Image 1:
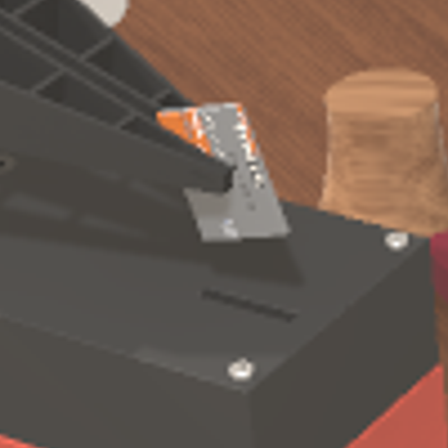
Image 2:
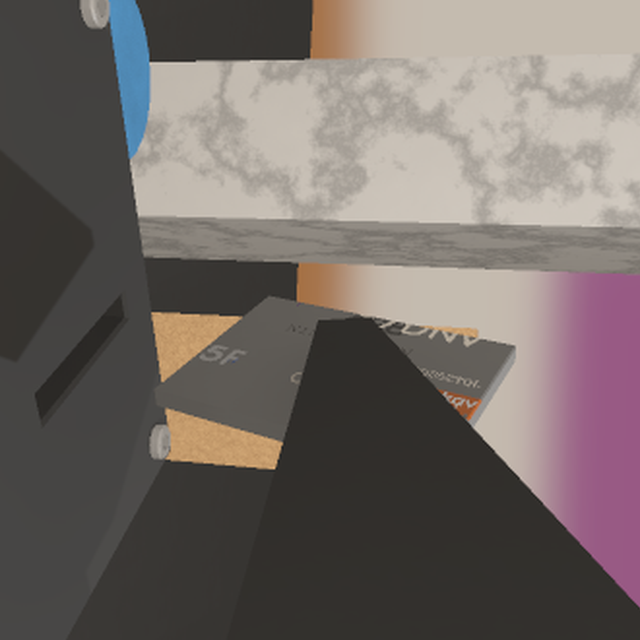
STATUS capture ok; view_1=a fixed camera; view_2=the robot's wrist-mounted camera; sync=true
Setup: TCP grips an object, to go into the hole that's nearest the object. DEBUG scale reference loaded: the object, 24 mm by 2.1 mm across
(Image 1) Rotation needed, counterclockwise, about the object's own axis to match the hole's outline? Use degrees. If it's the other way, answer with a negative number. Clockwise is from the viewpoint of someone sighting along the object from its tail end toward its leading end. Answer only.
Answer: -1

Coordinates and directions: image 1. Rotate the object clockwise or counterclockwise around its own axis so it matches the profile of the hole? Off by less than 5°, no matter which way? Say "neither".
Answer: neither
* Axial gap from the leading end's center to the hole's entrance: 1.67 cm

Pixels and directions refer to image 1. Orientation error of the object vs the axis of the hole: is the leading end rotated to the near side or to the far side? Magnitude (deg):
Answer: Near side, 11°

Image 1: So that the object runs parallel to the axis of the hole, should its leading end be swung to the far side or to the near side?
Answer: Far side
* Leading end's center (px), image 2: x=216, y=345
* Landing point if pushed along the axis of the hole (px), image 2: x=85, y=338
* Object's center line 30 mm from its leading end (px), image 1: x=201, y=116

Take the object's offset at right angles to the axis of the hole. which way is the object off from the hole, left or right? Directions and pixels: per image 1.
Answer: right
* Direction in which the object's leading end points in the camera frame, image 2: [-0.86, -0.18, 0.47]
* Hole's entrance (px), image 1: x=248, y=303
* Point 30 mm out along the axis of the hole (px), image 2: x=328, y=366

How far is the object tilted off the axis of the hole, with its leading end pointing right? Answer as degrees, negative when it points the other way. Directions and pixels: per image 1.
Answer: 14

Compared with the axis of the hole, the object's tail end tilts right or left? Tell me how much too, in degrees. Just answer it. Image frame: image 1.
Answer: Left, 14°
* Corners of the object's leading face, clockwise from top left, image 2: x=152, y=388, x=267, y=295, x=268, y=310, x=155, y=405
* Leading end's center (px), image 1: x=246, y=236
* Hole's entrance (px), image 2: x=87, y=352
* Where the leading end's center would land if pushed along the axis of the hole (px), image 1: x=253, y=299
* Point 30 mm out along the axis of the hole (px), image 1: x=235, y=189
